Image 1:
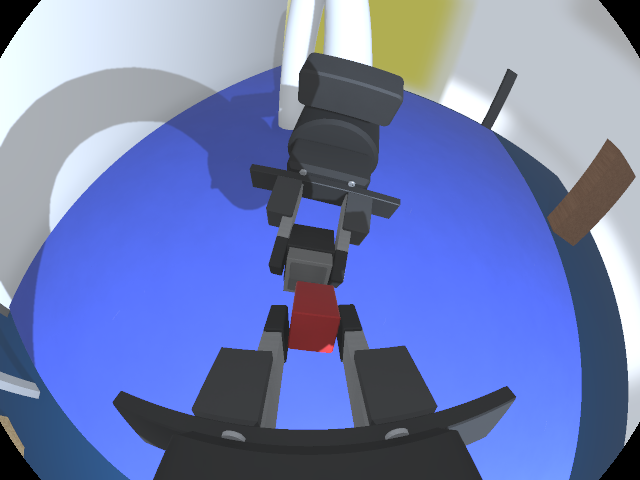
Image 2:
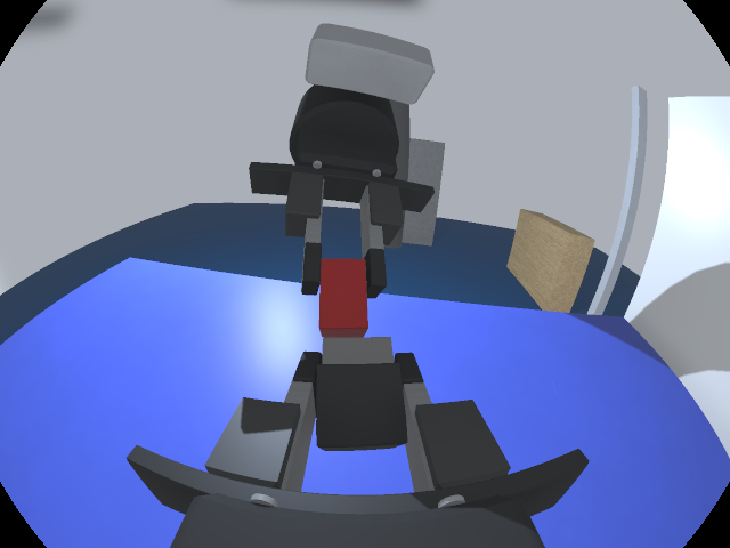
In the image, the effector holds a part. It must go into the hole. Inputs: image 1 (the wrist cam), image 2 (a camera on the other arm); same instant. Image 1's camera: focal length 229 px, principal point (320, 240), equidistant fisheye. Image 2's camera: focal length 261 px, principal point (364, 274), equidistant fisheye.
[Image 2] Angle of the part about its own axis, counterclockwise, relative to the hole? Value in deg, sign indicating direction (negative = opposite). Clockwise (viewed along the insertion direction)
1.1
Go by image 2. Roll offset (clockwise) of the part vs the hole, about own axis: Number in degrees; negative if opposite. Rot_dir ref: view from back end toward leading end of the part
-1.1
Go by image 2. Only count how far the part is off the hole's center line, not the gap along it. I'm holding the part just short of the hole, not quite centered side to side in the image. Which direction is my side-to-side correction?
Rightward.
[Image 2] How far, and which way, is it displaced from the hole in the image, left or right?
5.0 mm left
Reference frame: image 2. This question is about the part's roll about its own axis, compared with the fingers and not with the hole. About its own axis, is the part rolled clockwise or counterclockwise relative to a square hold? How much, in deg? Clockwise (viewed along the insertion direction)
clockwise, 9.0°
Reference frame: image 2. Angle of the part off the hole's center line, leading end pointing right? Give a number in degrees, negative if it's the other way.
-0.4
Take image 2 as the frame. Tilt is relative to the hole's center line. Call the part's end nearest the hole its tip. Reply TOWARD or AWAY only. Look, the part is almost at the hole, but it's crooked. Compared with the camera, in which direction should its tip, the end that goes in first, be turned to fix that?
TOWARD
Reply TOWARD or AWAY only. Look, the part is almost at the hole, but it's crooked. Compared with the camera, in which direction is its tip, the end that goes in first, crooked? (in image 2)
AWAY
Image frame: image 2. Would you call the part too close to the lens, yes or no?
No
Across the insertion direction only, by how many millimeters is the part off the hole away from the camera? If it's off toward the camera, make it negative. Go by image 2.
+4.7 mm
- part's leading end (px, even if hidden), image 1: (312, 299)
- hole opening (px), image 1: (306, 279)
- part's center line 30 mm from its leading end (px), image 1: (313, 332)
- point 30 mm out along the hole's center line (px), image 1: (302, 319)
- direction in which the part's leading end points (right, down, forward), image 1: [-0.03, -0.23, 0.97]
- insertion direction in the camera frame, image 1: [0.02, -0.50, 0.87]
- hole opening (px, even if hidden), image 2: (355, 350)
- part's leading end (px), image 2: (343, 333)
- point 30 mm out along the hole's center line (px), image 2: (353, 291)
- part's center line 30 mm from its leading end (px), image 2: (342, 271)
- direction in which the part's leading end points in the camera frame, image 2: [0.04, 0.91, -0.41]
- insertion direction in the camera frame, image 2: [0.06, 0.75, -0.66]
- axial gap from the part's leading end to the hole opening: 10.5 mm
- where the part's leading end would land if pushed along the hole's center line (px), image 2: (343, 355)
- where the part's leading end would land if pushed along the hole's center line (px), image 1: (313, 286)
